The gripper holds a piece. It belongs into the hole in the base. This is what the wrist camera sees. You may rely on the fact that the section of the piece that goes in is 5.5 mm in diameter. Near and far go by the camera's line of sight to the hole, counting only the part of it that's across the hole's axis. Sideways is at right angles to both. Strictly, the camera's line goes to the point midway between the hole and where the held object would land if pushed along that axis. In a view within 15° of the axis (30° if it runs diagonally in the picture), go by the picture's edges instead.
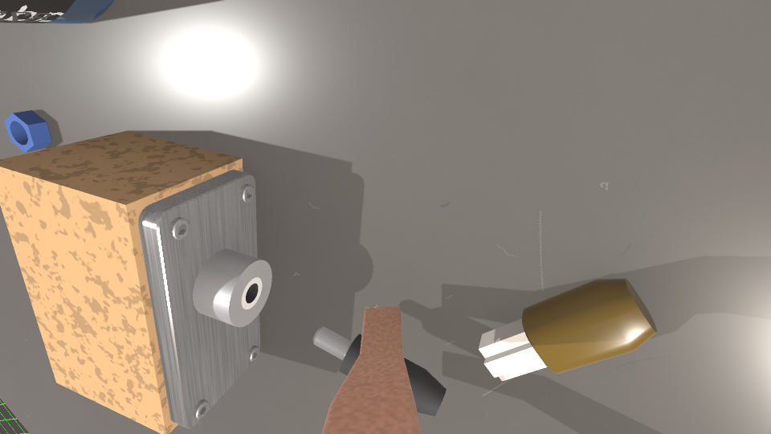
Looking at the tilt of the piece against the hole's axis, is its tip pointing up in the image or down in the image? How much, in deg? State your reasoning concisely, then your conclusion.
Tip at [316, 334]
30 mm back along its center line: [412, 386]
If it were straight, that would be at [417, 370]
The difference has a component of 18.0 px down in the image
At about 4.0 px/mm, that's 18.0 / 4.0 = 4.5 mm
Its rear end leans asin(4.5 / 30) = 9° that way, so its tip points up in the image
Final answer: Up, 9 deg
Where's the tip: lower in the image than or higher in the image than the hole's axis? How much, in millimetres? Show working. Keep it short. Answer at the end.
Tip at [316, 334], hole at [252, 293]
Gap along the axis ≈ 21.0 mm
Pushed straight in, it lands at [254, 311]
Its miss has a component of 16.7 px down in the image
Scale that way ≈ 3.58 px/mm
Offset = 16.7 / 3.58 = 4.7 mm
Final answer: Lower, 4.7 mm
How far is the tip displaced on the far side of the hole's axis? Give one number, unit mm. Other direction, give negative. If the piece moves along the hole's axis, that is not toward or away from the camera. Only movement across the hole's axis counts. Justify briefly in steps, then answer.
Tip at [316, 334], hole at [252, 293]
Gap along the axis ≈ 21.0 mm
Pushed straight in, it lands at [254, 311]
Its miss has a component of 9.2 px away from the camera
Scale that way ≈ 1.69 px/mm
Offset = 9.2 / 1.69 = 5.4 mm
Final answer: 5.4
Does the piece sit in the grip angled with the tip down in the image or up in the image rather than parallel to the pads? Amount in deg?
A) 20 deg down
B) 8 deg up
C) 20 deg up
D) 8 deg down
C
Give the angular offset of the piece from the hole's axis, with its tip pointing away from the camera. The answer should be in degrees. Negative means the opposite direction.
-6
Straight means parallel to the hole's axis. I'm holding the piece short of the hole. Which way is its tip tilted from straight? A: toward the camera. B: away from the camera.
A
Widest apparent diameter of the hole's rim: 21 px
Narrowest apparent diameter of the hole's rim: 10 px
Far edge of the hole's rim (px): [256, 295]
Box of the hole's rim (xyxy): [245, 283, 258, 303]
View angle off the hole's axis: 60 deg
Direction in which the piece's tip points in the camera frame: [-0.89, -0.40, 0.22]
